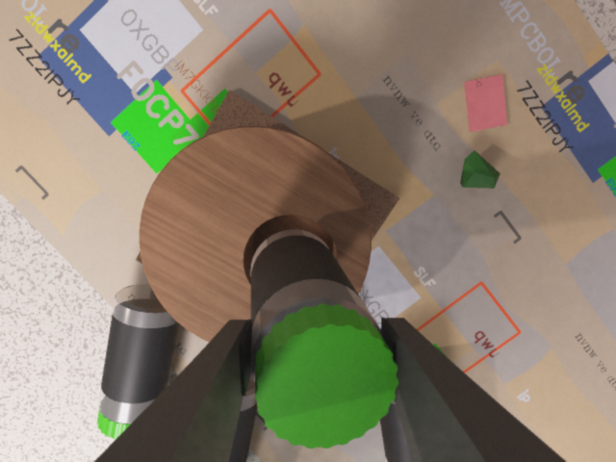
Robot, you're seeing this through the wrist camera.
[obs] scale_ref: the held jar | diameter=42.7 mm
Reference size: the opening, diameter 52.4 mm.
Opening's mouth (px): (290,261)
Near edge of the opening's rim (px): (297,215)
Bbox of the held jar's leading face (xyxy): [255, 232, 329, 302]
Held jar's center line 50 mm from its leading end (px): (306,314)
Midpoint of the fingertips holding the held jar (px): (316,341)
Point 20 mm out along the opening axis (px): (288,272)
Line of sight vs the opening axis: 15.4 deg
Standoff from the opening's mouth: 13.0 mm
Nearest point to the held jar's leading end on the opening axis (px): (289,268)
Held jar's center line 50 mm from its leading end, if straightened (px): (287,304)
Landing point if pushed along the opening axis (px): (293,261)
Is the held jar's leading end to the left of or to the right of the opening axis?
Right
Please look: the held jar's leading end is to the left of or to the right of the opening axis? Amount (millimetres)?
Right, 1.6 mm
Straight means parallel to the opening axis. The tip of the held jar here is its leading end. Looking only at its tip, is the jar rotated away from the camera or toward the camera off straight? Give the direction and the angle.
Toward the camera, 3.8°
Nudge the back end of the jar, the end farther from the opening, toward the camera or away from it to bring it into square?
Toward the camera
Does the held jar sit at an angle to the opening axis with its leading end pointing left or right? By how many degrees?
Left, 9.2 deg
